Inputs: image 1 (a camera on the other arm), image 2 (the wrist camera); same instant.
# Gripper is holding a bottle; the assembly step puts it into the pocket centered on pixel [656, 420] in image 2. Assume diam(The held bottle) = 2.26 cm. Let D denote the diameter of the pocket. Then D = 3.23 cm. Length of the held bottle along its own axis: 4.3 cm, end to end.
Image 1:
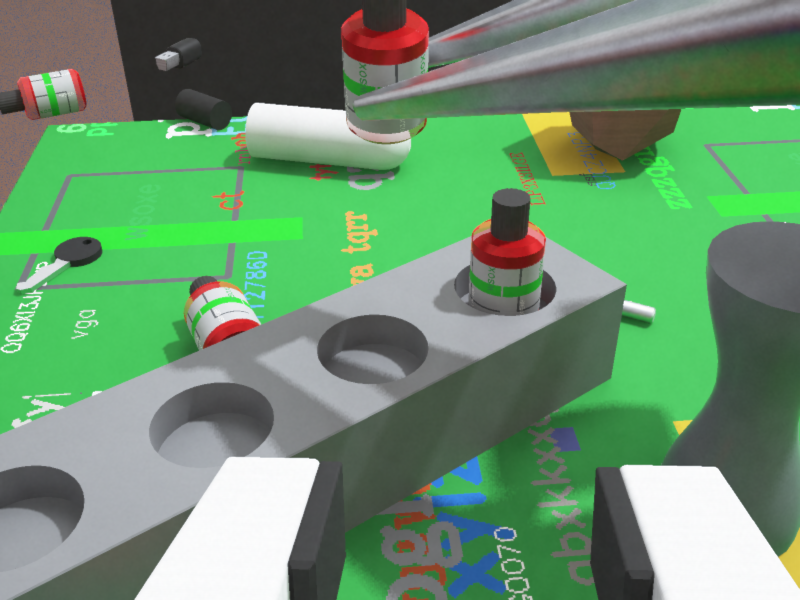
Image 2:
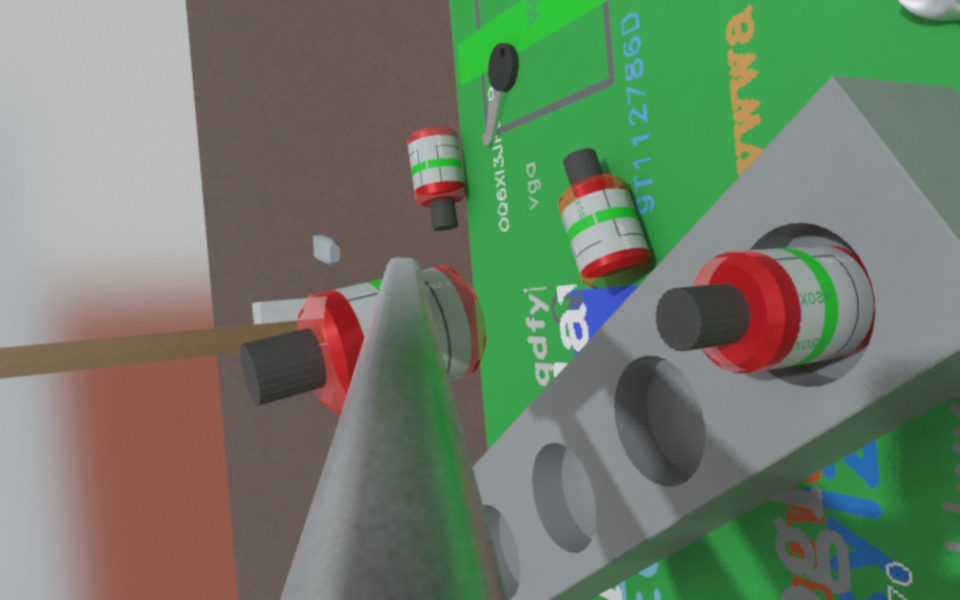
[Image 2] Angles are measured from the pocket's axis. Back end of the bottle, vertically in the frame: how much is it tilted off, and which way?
7.9°, down
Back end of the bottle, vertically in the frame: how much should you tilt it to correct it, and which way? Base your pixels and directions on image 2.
7.9°, up
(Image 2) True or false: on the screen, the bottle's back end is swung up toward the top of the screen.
False
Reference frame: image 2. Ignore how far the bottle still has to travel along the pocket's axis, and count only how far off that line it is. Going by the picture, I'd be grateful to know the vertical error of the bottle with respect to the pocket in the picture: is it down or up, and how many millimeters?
Up, 28.7 mm
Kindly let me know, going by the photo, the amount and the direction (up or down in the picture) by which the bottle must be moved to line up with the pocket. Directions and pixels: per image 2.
Down, 28.7 mm
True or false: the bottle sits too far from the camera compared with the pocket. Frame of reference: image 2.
False
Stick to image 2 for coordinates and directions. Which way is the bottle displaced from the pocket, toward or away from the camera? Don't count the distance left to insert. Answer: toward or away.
toward
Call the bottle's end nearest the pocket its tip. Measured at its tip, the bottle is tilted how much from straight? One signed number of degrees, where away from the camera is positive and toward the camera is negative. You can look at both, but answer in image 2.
-1.7°
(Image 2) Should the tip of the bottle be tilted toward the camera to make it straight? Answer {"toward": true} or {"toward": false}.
{"toward": false}
